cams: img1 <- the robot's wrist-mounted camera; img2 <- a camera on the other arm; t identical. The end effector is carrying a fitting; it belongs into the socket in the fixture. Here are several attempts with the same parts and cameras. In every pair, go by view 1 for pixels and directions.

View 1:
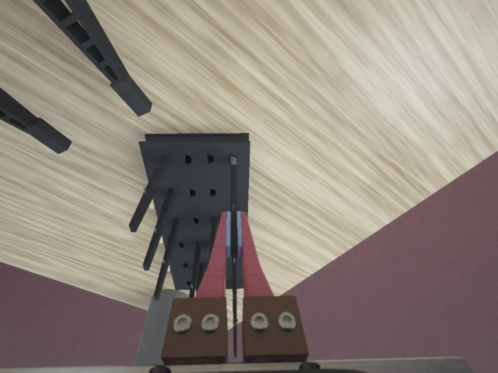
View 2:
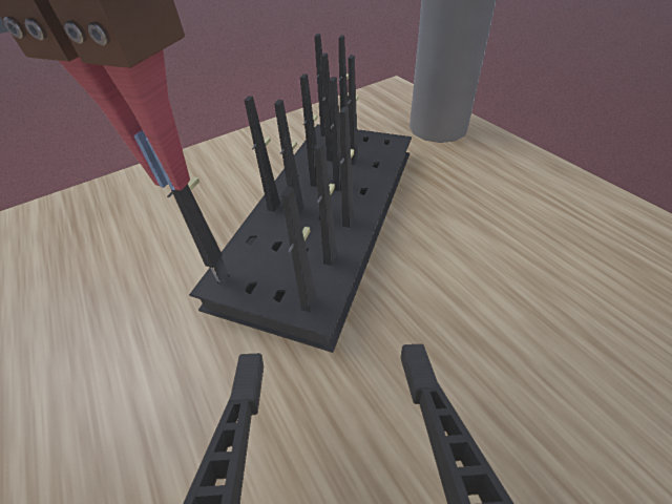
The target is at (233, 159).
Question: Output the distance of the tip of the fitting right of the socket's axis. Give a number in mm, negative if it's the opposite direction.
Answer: 0.0
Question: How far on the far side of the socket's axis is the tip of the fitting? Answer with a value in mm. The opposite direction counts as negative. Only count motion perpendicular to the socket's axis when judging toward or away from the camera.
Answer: 0.0
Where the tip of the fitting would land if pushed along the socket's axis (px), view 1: (233, 159)

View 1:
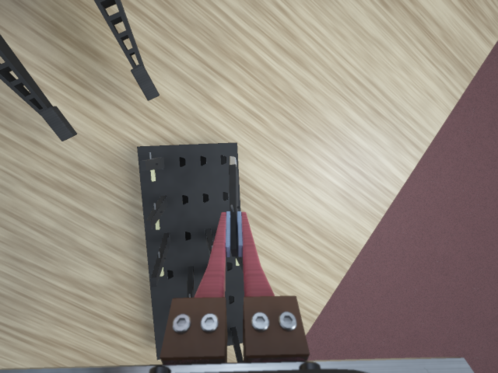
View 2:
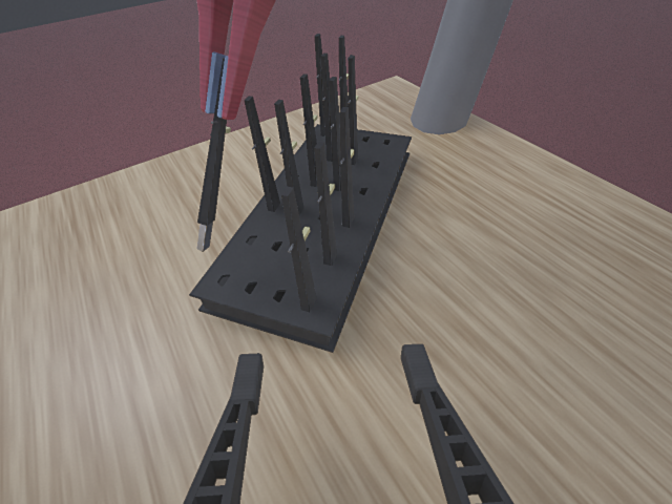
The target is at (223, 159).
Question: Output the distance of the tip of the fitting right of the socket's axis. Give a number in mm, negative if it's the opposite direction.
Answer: 4.3
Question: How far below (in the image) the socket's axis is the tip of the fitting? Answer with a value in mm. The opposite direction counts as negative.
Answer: 0.2
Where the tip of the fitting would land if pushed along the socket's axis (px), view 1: (228, 159)

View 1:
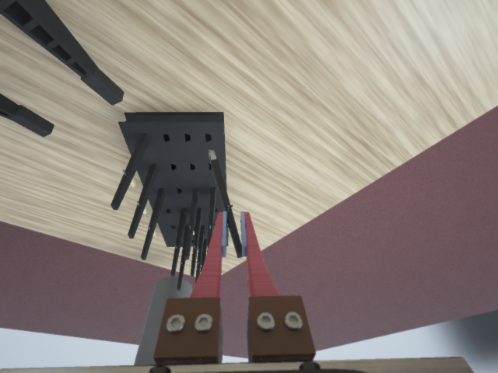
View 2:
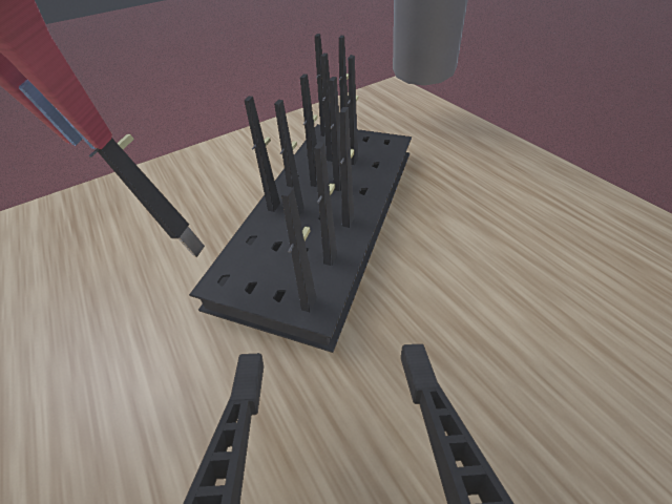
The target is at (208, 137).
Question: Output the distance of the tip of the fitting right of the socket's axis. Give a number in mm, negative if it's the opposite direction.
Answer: 3.7
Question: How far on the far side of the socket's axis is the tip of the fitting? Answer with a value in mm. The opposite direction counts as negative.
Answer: -3.7
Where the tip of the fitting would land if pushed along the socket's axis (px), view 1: (213, 134)

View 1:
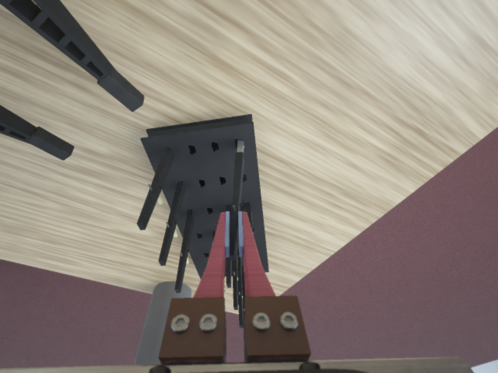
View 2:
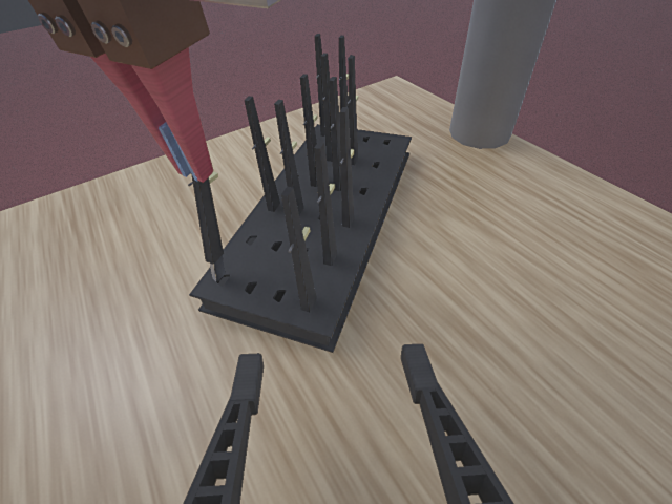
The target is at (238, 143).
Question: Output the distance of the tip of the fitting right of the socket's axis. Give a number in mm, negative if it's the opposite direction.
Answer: 2.1
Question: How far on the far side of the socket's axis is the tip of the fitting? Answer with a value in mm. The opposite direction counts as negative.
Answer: -0.5
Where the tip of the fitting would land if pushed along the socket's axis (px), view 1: (241, 142)

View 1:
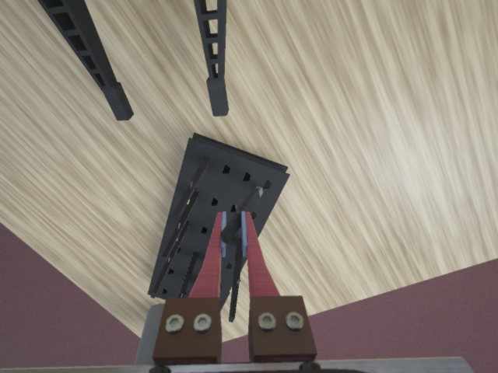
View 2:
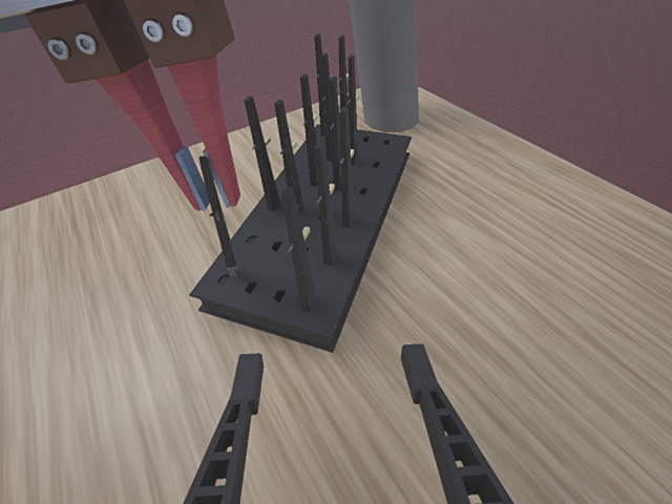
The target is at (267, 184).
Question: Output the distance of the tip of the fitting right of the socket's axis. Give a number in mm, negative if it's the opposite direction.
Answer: -6.1
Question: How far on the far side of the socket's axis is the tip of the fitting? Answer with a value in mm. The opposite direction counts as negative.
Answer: 3.3
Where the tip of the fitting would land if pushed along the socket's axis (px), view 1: (260, 188)

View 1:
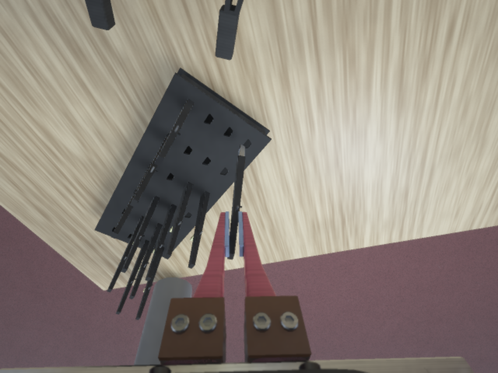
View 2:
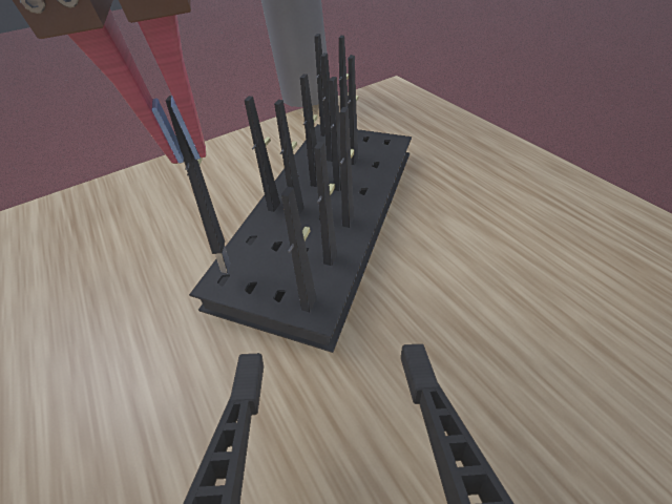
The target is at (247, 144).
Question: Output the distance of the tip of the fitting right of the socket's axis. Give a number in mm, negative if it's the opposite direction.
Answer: -4.0
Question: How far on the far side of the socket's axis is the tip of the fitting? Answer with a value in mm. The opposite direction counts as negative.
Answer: -1.9
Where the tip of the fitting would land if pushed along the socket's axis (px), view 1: (242, 142)
